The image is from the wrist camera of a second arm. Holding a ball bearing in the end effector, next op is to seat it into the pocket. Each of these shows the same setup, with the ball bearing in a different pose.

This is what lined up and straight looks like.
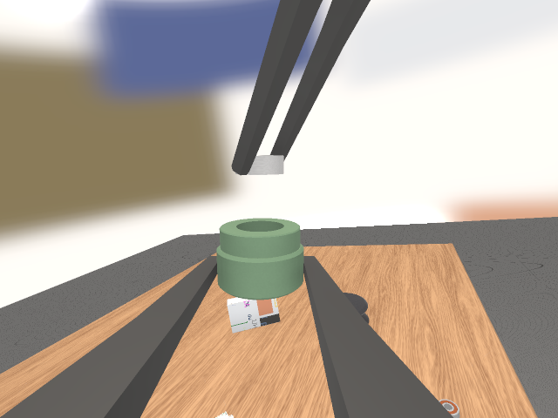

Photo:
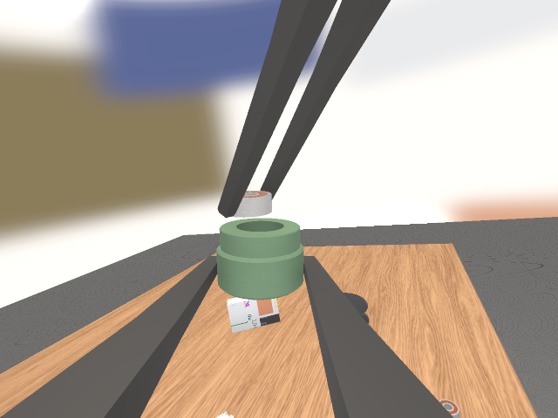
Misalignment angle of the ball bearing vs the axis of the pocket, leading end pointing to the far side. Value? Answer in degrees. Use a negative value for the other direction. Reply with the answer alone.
2.4
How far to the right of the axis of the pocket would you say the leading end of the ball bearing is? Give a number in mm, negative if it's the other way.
-5
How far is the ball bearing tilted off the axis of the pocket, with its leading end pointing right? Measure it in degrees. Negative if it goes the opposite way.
1.5
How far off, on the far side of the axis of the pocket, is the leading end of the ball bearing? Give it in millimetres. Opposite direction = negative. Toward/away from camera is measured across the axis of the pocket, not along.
-2
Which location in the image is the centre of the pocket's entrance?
x=260, y=225
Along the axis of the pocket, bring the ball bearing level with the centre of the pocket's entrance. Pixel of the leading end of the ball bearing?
x=248, y=227
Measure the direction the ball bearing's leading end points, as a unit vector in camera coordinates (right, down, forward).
[0.02, 0.98, 0.21]

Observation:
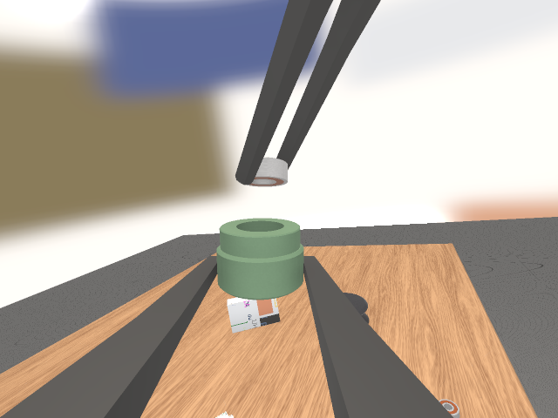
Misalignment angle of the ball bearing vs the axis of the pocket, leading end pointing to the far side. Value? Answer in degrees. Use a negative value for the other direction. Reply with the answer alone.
-16.5
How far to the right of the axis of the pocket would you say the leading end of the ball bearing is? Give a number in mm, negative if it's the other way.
1
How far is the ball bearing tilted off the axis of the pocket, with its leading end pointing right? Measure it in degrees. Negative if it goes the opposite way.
-1.2
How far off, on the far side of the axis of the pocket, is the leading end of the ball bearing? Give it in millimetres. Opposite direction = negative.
-3
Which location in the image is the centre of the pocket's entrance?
x=260, y=225
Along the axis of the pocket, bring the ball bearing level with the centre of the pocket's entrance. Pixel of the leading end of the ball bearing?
x=263, y=227
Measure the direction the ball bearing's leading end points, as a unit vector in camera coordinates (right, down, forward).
[0.00, 0.99, -0.12]

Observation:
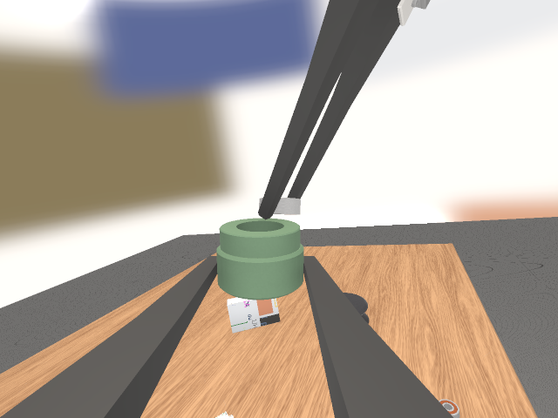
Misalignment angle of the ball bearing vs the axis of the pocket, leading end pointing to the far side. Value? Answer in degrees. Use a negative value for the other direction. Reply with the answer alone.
-11.2
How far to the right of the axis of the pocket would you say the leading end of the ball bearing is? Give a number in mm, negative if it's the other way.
8
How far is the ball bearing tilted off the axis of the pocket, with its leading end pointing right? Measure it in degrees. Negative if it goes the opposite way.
-1.6
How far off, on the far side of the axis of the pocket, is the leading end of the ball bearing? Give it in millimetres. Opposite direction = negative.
15
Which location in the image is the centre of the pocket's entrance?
x=260, y=225
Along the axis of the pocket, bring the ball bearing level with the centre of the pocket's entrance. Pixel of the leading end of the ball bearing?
x=279, y=218
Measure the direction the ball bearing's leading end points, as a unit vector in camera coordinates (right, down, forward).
[-0.02, 1.00, -0.03]

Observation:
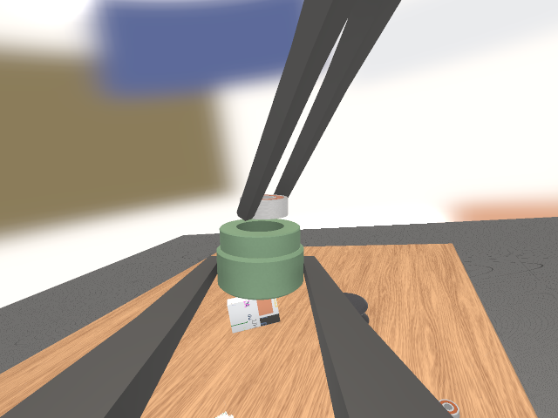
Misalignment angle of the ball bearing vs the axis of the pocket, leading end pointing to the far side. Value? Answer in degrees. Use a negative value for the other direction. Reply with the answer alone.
0.0
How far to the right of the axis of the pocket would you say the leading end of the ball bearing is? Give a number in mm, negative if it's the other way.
2
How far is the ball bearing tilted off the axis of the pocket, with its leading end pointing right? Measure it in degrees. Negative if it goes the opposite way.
0.0
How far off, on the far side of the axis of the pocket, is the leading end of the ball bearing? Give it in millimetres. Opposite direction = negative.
-2
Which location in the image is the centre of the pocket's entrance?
x=260, y=225
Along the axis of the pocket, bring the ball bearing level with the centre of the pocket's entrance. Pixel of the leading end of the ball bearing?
x=264, y=226
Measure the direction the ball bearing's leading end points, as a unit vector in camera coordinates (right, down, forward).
[0.00, 0.99, 0.17]
